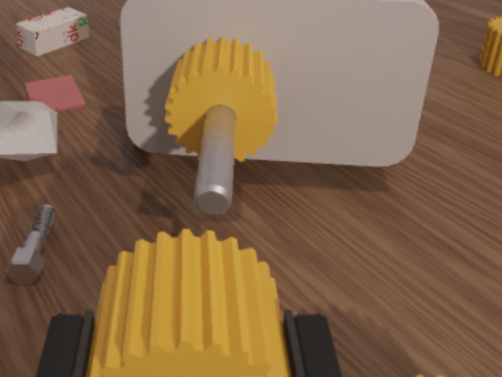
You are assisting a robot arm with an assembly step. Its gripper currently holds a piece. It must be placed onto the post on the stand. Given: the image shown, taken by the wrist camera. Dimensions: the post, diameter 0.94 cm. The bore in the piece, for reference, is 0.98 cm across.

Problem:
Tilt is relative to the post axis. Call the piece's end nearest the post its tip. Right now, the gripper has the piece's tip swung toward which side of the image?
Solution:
Left
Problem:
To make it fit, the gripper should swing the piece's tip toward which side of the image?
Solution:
Right
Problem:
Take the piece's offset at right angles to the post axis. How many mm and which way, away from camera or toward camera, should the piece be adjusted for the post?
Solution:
1.1 mm toward the camera.
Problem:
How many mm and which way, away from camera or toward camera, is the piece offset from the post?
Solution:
1.1 mm away from the camera.
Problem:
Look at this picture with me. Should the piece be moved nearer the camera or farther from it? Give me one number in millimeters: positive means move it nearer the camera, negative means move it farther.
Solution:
+1.1 mm
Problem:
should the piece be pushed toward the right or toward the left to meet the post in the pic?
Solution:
toward the right
